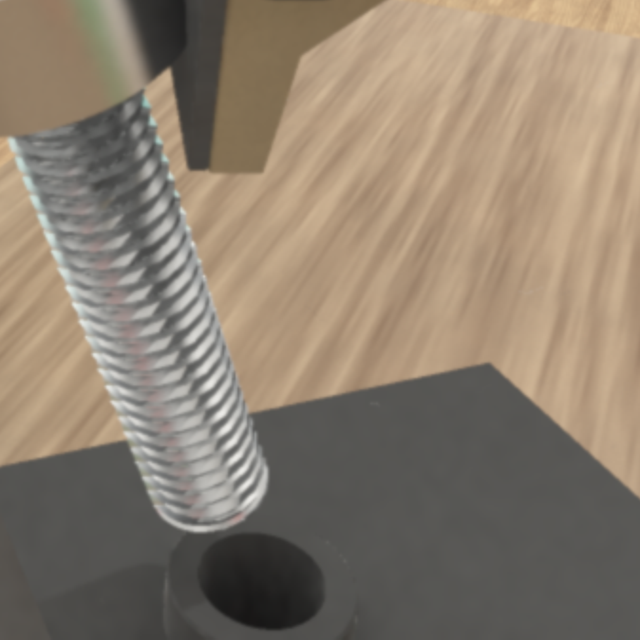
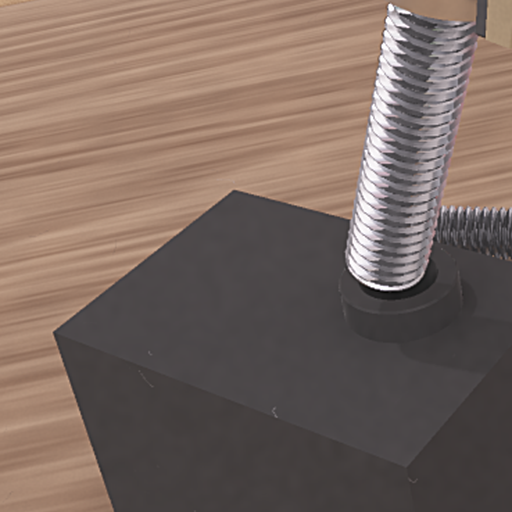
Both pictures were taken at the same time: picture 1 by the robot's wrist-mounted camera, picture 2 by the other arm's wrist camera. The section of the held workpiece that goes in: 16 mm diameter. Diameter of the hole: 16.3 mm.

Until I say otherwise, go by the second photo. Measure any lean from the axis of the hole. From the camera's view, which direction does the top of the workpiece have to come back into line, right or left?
Left

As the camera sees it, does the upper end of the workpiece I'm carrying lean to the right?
Yes

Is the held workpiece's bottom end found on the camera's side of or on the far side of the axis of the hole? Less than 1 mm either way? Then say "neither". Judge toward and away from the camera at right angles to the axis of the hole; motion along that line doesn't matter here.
Camera's side

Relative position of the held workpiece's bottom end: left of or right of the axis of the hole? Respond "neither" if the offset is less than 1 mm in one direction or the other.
Left

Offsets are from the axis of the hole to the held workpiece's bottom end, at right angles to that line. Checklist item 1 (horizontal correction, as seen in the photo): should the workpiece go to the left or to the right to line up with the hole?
Right

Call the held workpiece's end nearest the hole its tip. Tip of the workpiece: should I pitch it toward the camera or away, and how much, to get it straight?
Toward, 12.2°
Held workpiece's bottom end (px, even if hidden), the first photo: (210, 486)
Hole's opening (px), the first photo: (261, 579)
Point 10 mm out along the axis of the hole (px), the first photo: (267, 517)
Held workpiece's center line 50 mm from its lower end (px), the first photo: (100, 183)
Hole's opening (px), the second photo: (398, 275)
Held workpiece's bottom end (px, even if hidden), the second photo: (385, 264)
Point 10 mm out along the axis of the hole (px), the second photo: (391, 234)
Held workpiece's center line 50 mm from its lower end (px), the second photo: (426, 54)
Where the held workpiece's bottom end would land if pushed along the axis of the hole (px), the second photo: (392, 302)
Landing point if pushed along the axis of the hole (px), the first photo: (206, 541)

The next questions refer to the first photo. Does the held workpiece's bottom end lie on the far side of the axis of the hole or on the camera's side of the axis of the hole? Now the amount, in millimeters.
Far side, 5 mm
